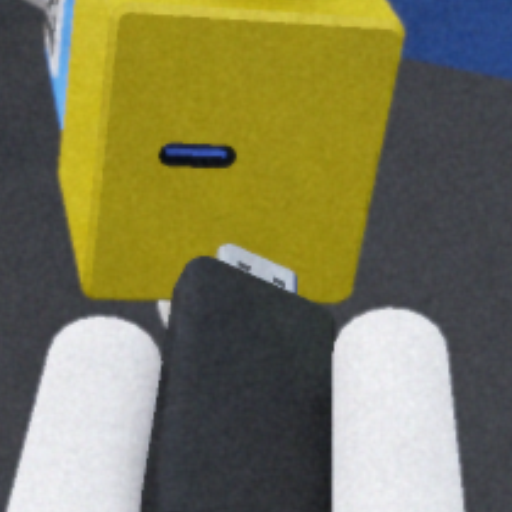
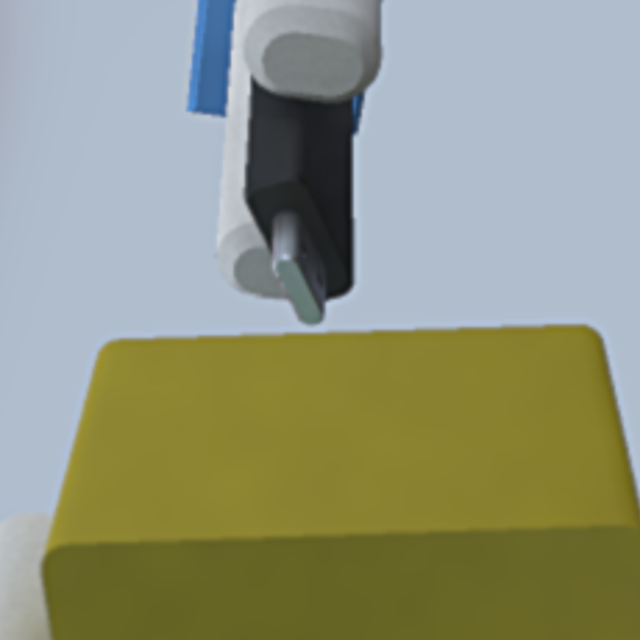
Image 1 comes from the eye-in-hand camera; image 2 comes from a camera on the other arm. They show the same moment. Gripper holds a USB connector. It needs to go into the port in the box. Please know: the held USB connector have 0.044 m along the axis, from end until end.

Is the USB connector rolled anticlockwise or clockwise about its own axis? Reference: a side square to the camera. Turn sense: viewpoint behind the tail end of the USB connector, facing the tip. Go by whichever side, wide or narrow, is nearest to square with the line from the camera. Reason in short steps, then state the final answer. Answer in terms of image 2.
Across its tip, its midline runs from (285, 296) to (311, 288)
Square to the camera, that would run from (284, 292) to (312, 293)
So it's rolled about 23° clockwise
Final answer: clockwise

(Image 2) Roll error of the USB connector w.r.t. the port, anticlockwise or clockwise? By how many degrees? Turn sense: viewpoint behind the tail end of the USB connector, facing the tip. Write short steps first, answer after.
Across its tip, its midline runs from (285, 296) to (311, 288)
Matched to the port, that would run from (284, 293) to (312, 292)
So it's rolled about 18° clockwise
Final answer: 18 deg clockwise

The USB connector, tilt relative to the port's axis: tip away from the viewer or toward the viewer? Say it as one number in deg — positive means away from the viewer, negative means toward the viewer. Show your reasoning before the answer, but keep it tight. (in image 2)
Tip at (298, 292)
20 mm back along its center line: (302, 161)
If it were straight, that would be at (305, 204)
The difference has a component of 45.1 px toward the viewer
At about 9.77 px/mm, that's 45.1 / 9.77 = 4.6 mm
Its tail end leans asin(4.6 / 20) = 13° that way, so its tip points away from the viewer
Final answer: 13

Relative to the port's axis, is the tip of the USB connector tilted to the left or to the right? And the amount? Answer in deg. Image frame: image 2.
1 deg right

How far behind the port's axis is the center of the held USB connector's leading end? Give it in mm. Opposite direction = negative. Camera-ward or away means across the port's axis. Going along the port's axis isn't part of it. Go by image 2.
0.6

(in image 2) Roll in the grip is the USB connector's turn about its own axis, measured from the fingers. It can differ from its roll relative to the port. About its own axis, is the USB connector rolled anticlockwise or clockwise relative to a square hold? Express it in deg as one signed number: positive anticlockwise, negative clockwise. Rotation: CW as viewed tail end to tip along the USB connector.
-30

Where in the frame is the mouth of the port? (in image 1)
(197, 155)

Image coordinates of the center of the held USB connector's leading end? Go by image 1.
(257, 266)

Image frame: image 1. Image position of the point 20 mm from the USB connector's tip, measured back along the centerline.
(248, 385)

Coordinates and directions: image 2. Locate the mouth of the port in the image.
(340, 461)

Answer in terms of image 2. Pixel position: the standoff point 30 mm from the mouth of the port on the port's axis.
(345, 290)

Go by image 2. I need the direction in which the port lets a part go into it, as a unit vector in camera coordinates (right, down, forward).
[0.03, 0.54, -0.84]

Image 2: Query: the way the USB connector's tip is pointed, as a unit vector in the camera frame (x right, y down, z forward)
[0.04, 0.72, -0.69]

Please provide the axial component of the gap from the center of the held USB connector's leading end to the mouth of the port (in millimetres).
30.2

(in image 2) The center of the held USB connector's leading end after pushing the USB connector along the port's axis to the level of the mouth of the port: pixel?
(285, 464)

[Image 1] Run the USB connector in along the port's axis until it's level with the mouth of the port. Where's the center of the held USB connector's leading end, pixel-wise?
(203, 122)

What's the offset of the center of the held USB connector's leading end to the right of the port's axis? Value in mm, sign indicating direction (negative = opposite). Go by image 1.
1.9

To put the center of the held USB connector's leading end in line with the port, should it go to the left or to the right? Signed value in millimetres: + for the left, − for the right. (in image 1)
1.9

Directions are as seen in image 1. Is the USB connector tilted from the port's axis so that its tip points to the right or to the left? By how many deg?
12 deg right
